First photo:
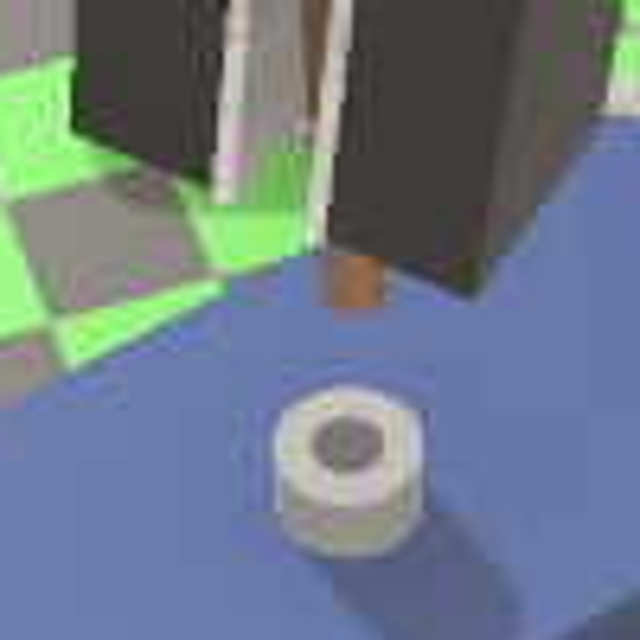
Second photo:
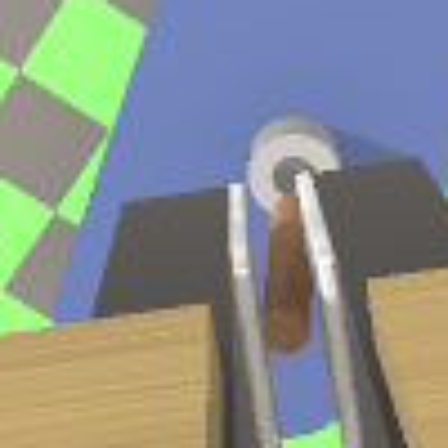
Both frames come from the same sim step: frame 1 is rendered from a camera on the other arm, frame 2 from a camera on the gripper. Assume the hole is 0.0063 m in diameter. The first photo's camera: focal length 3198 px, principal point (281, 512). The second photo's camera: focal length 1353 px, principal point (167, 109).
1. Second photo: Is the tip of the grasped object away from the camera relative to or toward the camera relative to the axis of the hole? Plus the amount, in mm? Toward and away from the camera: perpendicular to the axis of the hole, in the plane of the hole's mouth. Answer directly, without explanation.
2 mm toward
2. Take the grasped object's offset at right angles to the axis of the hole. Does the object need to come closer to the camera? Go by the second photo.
No.
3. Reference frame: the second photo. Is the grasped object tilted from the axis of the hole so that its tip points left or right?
Right
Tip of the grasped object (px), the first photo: (355, 289)
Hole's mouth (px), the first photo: (348, 445)
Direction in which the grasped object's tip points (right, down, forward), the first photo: [0.06, 0.62, 0.78]
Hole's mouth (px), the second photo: (294, 176)
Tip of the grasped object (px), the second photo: (293, 213)
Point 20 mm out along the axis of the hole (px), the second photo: (295, 232)
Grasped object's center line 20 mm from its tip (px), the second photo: (289, 280)
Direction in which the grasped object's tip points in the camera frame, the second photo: [0.11, -0.32, 0.94]
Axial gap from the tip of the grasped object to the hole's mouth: 18 mm
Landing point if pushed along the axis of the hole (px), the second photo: (291, 164)
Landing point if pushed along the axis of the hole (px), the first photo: (358, 429)
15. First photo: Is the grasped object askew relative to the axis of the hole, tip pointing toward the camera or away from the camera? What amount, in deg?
Can't tell exactly from this view: somewhere between 20° toward and 17° away. I'd look again from closer, or from another side.
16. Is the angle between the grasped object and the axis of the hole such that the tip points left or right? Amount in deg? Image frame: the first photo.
Unclear from this view: somewhere between 6° left and 26° right. I'd look again from closer, or from another side.
